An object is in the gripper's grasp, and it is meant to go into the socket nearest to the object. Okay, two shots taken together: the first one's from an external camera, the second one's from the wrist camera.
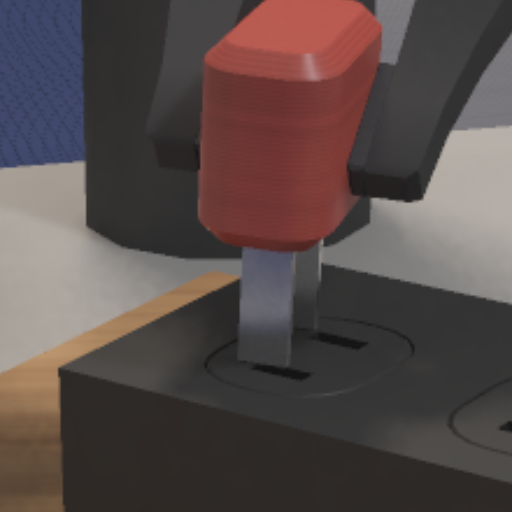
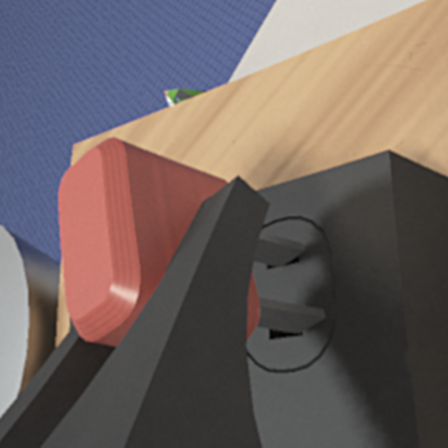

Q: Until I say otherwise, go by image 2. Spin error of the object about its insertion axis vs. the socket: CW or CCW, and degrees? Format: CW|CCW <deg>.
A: CCW 18

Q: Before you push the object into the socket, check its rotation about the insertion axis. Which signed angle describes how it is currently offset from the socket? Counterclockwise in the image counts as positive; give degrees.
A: +18°

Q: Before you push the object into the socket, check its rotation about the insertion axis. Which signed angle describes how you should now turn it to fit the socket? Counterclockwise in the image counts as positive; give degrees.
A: -18°

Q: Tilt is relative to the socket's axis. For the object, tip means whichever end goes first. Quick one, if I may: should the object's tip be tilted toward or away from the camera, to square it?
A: Away

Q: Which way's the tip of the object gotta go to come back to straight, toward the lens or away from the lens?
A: Away

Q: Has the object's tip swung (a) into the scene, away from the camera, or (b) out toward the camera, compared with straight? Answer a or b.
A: b

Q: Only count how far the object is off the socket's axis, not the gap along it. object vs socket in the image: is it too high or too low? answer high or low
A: high

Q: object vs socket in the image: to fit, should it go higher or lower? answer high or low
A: low

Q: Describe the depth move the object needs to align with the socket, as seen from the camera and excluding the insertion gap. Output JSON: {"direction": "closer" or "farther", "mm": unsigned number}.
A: {"direction": "farther", "mm": 4.4}

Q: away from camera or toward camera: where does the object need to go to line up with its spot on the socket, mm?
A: away from camera, 4.4 mm
